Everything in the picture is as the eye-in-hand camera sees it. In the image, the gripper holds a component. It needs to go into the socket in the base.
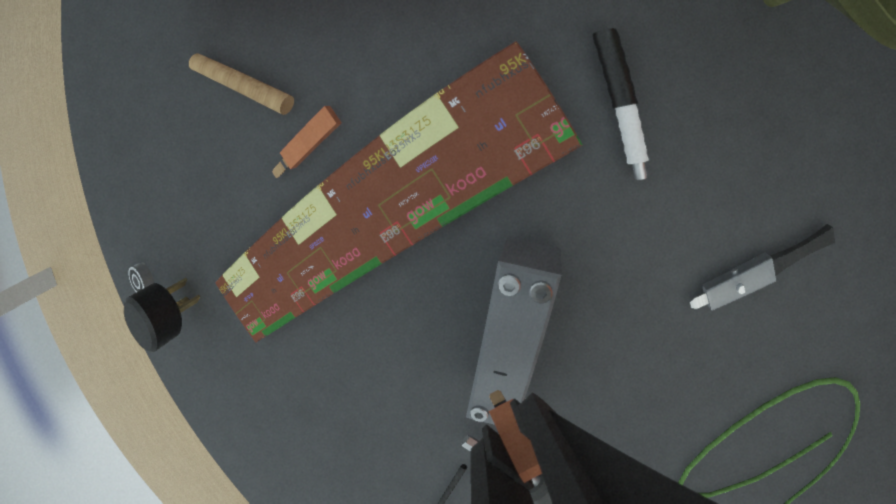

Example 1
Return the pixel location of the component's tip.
[494, 392]
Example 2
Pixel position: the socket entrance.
[500, 373]
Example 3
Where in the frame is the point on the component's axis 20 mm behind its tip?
[514, 430]
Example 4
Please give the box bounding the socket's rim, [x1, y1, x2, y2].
[493, 370, 506, 376]
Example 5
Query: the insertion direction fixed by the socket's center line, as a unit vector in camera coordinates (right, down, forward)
[0.23, -0.34, 0.91]
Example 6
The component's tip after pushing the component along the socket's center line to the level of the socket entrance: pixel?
[497, 380]
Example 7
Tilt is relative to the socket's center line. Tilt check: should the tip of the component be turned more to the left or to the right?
right
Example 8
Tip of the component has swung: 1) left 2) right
1
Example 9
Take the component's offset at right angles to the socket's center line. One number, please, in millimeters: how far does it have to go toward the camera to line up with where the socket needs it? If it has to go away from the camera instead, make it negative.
+3.1 mm
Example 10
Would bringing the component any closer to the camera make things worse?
No
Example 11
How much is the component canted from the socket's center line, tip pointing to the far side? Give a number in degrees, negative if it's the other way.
+13
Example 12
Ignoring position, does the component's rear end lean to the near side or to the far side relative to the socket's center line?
Near side
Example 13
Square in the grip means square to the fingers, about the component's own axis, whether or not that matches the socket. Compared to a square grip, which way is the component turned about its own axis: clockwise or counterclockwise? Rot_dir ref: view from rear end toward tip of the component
Clockwise
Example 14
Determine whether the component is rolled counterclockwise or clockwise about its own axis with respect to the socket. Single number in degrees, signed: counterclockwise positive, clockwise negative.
+34
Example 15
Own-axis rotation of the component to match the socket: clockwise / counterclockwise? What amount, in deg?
Clockwise, 34°
